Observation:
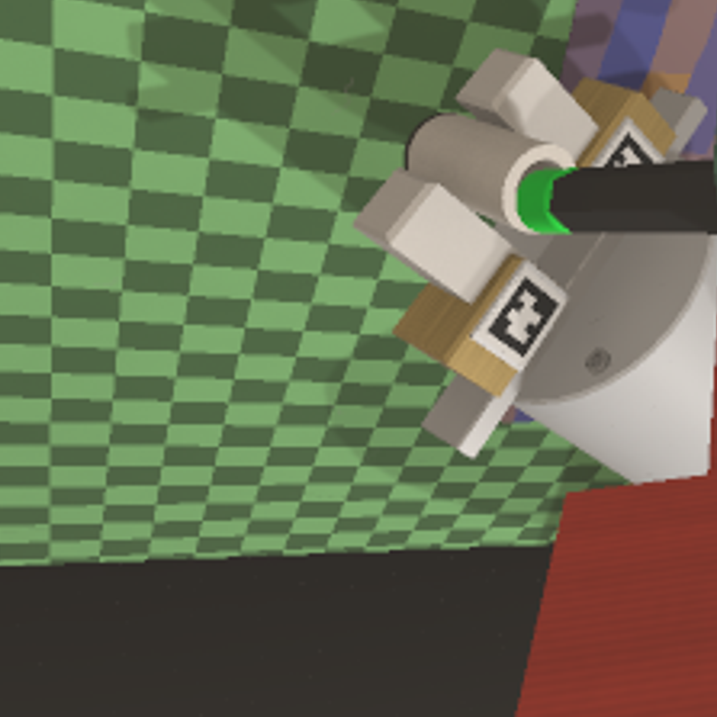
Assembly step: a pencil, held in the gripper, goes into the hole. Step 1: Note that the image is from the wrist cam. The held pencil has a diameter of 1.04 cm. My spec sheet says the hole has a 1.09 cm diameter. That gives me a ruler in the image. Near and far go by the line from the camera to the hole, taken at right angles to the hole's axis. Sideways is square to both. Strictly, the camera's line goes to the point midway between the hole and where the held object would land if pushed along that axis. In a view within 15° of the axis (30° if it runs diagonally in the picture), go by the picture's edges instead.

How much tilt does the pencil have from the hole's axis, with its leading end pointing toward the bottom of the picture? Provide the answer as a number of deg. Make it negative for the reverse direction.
12
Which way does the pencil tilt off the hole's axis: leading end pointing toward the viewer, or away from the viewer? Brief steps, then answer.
Leading end at [540, 201]
30 mm back along its center line: [650, 197]
If it were straight, that would be at [667, 249]
The difference has a component of 28.6 px toward the viewer
At about 4.54 px/mm, that's 28.6 / 4.54 = 6.3 mm
Its tail end leans asin(6.3 / 30) = 12° that way, so its leading end points away from the viewer
So: Away
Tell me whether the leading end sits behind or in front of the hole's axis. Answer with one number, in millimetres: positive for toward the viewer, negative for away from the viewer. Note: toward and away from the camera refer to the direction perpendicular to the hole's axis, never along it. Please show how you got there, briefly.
Leading end at [540, 201], hole at [541, 188]
Gap along the axis ≈ 10.0 mm
Pushed straight in, it lands at [504, 187]
Its miss has a component of 34.6 px toward the viewer
Scale that way ≈ 4.47 px/mm
Offset = 34.6 / 4.47 = 7.7 mm
So: 7.7
